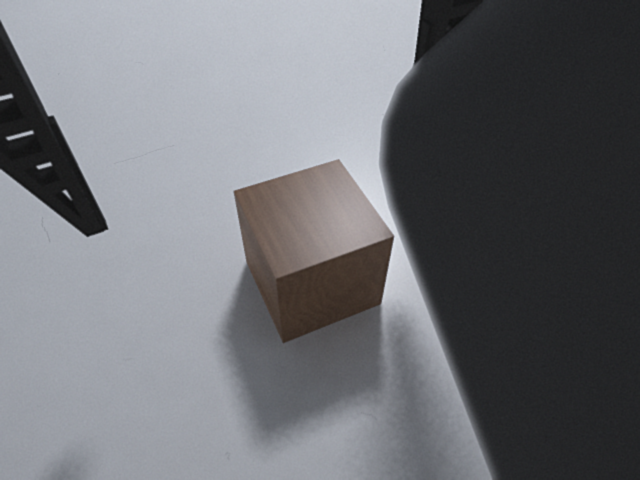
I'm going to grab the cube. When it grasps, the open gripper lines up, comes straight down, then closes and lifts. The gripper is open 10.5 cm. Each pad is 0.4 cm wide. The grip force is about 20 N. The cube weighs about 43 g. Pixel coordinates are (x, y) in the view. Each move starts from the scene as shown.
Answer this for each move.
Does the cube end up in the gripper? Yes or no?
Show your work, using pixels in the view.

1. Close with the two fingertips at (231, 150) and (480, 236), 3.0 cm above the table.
Way in: clear.
The fingers overlap it by 1.1 cm from their tips.
They meet a corner or a slope.
That's too steep for friction to hold.
Answer: No

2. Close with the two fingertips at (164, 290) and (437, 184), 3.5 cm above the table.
Way in: clear.
The fingers overlap it by 0.7 cm from their tips.
Width at the pads: 4.1 cm
Once gripped, the pads press on it head-on.
Weight: about 43 g
Center of mass: (311, 250), 0.4 cm horizontally from the middle of where it's gripped
The pads can hold that.
Answer: Yes

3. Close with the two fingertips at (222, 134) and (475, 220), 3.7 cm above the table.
Way in: clear.
The fingers overlap it by 0.5 cm from their tips.
They meet a corner or a slope.
That's too steep for friction to hold.
Answer: No

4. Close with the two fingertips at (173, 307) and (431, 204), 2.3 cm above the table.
Way in: clear.
The fingers overlap it by 1.8 cm from their tips.
Width at the pads: 4.1 cm
Once gripped, the pads press on it head-on.
Weight: about 43 g
Center of mass: (311, 250), 0.3 cm horizontally from the middle of where it's gripped
The pads can hold that.
Answer: Yes

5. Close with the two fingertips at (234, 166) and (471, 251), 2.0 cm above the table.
Way in: clear.
The fingers overlap it by 2.1 cm from their tips.
They meet a corner or a slope.
That's too steep for friction to hold.
Answer: No

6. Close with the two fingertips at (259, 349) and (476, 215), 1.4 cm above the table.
Way in: clear.
The fingers overlap it by 2.7 cm from their tips.
They meet a corner or a slope.
That's too steep for friction to hold.
Answer: No

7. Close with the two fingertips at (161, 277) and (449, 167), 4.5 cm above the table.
Way in: clear.
Between the pads: nothing. They close 0.4 cm short of it.
Answer: No

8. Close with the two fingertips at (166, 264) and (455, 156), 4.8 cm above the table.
Way in: clear.
Between the pads: nothing. They close 0.7 cm short of it.
Answer: No
